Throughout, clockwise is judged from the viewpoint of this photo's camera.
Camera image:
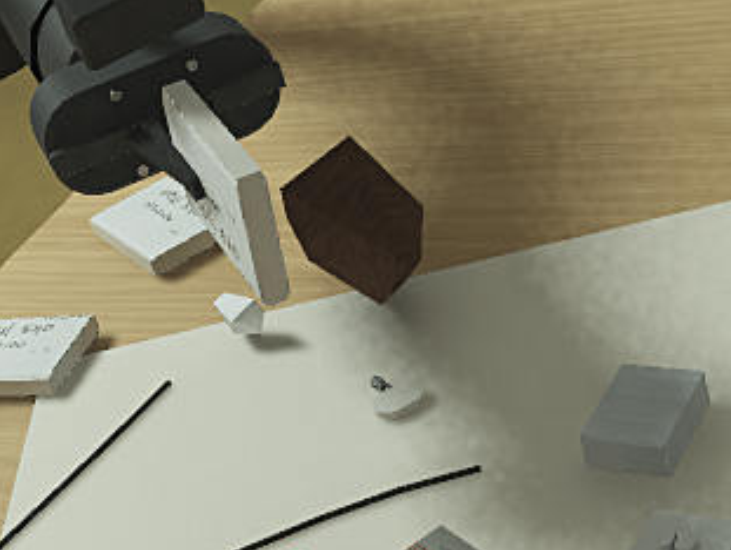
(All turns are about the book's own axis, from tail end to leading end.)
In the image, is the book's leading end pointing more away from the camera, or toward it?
Toward
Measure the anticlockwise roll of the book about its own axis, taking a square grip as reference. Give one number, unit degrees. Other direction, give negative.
-4
